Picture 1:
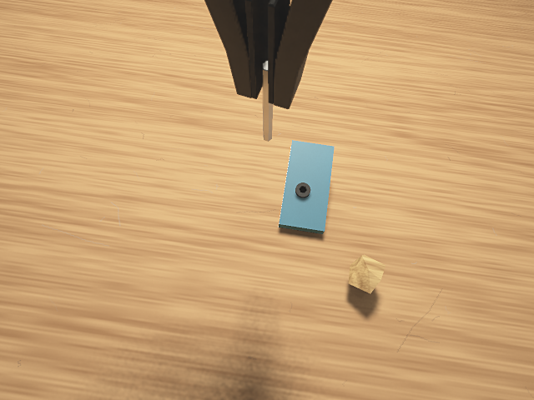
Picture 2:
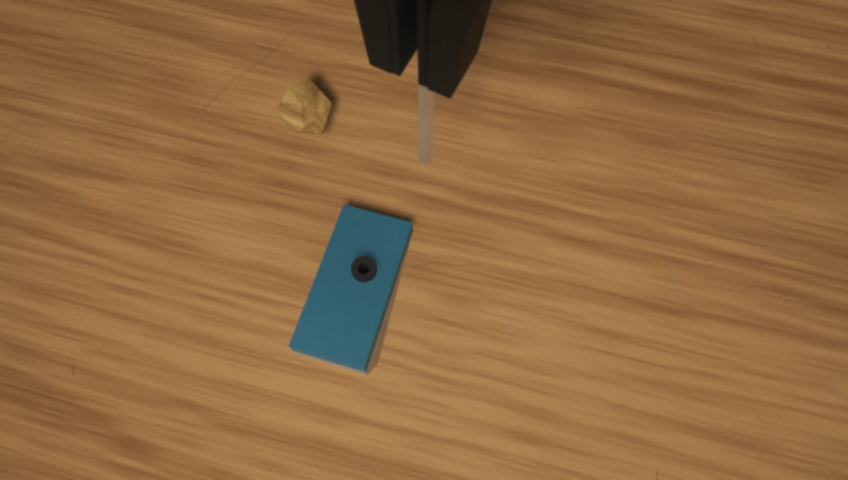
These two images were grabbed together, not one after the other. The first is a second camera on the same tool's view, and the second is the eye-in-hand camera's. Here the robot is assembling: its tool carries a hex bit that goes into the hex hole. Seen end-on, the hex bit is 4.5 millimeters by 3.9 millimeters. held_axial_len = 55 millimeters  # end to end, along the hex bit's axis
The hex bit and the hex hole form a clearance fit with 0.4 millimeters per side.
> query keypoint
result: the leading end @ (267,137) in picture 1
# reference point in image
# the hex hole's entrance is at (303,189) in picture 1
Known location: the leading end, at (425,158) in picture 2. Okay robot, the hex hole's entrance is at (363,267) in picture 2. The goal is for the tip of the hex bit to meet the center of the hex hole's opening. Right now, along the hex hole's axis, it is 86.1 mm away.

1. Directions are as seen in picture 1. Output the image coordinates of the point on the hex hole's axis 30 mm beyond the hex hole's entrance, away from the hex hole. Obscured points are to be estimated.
(307,173)
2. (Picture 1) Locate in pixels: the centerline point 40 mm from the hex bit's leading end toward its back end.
(267,90)
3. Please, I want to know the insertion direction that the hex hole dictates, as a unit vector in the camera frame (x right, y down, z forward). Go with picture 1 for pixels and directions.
[0.00, 0.32, 0.95]
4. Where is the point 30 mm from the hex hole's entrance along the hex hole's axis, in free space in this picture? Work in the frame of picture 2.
(356,240)
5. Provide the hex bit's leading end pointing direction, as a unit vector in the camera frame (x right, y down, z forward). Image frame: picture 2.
[0.00, 0.43, 0.90]
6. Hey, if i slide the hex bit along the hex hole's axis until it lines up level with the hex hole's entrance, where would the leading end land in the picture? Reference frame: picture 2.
(424,264)
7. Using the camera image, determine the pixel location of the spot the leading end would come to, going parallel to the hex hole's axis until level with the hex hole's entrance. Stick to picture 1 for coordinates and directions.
(267,195)
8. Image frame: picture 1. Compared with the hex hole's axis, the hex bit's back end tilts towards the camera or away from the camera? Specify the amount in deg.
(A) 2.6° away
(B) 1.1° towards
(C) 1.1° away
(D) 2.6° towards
D
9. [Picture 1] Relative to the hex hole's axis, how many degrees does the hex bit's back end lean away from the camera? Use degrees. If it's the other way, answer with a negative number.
-2.6
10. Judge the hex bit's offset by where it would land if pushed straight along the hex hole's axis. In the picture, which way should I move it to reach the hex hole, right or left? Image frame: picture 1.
right
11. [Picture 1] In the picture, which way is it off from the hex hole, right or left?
left
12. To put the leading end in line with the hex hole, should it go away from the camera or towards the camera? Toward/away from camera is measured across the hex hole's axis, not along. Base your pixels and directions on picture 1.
Away
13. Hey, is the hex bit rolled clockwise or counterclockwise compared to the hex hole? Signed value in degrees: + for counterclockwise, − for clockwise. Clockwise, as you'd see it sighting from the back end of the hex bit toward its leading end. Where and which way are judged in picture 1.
-10.4
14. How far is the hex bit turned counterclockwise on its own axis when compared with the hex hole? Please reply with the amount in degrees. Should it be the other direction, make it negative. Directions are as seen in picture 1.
-10.4
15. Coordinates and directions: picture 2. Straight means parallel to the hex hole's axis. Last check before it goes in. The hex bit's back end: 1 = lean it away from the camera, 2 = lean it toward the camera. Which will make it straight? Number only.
2
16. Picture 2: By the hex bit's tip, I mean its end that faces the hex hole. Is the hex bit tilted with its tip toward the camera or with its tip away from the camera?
It's tilted 2.7° with its tip toward the camera.
